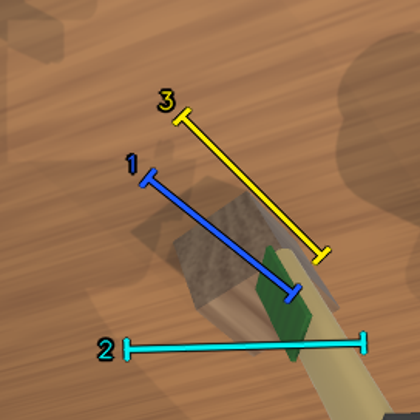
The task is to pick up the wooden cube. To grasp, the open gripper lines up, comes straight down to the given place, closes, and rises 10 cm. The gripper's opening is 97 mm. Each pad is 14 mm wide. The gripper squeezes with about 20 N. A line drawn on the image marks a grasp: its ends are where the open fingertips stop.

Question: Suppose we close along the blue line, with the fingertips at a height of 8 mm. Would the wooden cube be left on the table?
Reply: No
